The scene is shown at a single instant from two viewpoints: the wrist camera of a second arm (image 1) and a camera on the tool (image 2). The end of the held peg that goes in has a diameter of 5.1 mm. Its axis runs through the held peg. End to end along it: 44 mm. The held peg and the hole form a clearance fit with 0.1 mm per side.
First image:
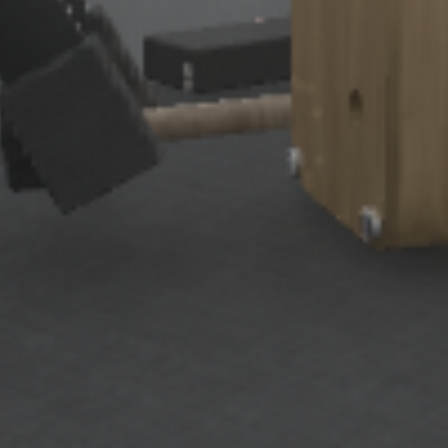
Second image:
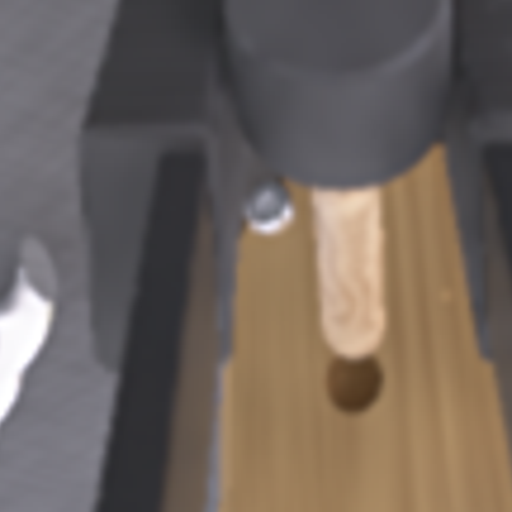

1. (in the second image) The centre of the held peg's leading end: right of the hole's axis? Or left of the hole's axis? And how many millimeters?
2.5 mm right

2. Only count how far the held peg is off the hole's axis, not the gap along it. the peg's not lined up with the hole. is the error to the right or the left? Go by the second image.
to the right

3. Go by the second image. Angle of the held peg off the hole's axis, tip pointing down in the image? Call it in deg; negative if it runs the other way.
+5

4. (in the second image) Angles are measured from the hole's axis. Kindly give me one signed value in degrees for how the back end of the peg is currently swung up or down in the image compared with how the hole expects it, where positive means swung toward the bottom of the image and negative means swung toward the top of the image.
-5°

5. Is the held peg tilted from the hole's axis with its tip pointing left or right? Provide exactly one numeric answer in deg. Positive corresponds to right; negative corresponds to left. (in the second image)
-14

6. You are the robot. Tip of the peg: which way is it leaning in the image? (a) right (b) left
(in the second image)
b

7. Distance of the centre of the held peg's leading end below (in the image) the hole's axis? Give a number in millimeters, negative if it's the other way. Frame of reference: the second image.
-0.7

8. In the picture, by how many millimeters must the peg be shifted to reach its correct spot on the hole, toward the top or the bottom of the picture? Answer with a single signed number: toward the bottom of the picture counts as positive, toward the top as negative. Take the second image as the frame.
+0.7 mm

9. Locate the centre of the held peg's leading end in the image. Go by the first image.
(291, 111)

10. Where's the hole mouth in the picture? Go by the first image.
(356, 106)

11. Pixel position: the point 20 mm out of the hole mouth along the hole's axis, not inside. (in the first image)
(229, 116)

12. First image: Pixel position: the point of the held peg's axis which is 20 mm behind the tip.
(159, 125)

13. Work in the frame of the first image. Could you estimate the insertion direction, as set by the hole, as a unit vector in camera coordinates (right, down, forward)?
[0.97, -0.06, 0.22]

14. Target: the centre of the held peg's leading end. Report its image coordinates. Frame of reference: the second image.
(353, 324)

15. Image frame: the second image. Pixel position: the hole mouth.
(354, 379)

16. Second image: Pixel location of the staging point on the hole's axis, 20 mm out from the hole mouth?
(289, 283)

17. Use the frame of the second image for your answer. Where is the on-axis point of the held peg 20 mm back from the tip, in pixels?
(345, 185)

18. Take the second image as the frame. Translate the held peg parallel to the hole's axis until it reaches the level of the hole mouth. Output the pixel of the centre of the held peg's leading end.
(380, 368)

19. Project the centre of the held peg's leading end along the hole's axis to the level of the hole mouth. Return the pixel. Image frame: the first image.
(350, 107)
